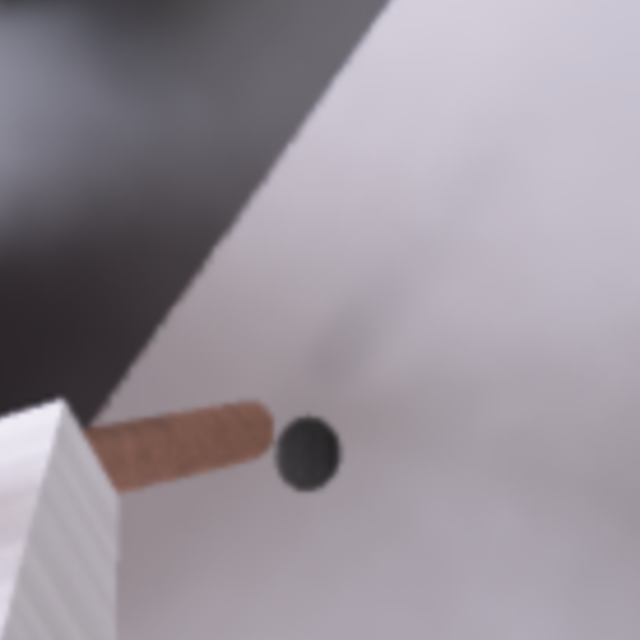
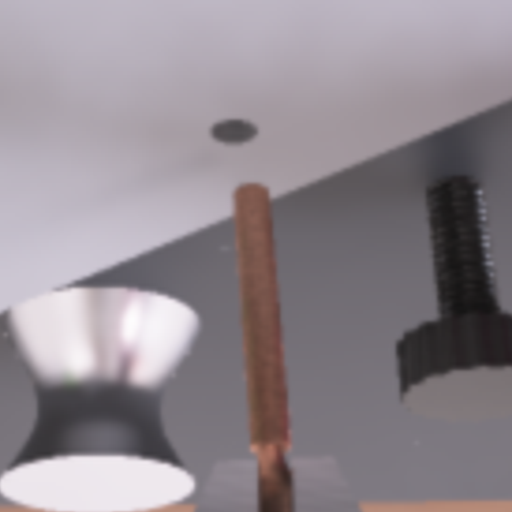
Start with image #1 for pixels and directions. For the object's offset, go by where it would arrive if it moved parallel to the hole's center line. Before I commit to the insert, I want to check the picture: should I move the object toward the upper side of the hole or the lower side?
Move it toward the lower side in the picture.
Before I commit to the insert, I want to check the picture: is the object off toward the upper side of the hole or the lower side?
It's off toward the upper side in the picture.
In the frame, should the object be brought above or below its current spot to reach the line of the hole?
Below
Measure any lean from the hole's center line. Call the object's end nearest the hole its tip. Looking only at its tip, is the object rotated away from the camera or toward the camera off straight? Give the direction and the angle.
Toward the camera, 2°
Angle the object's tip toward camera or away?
away
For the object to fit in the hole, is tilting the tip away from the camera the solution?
Yes
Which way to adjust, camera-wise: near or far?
Near.
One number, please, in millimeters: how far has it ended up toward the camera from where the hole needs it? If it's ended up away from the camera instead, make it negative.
-2 mm
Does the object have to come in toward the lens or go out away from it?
in
